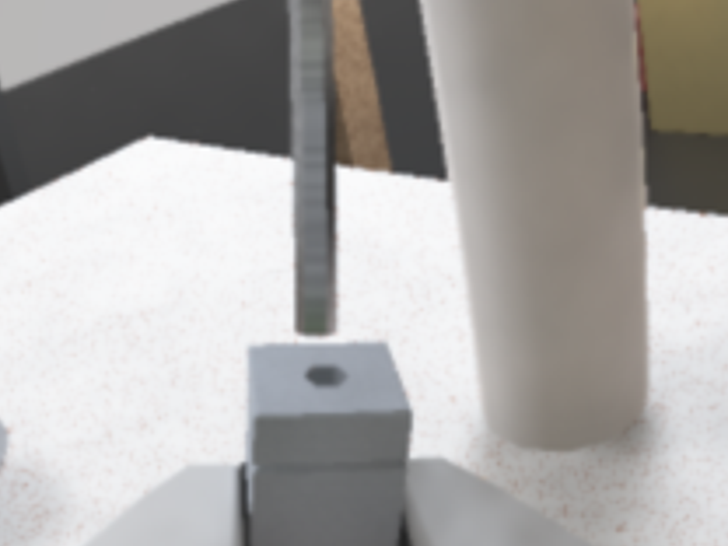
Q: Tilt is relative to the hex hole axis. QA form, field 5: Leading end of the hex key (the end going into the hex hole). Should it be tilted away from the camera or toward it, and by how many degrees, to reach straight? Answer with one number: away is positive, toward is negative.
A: 20°
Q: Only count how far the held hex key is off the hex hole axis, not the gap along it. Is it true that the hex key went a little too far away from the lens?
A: No
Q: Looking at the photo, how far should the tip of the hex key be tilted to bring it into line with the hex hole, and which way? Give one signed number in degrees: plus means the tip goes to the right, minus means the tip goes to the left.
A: -3°
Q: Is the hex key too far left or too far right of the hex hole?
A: left
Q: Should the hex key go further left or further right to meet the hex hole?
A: right
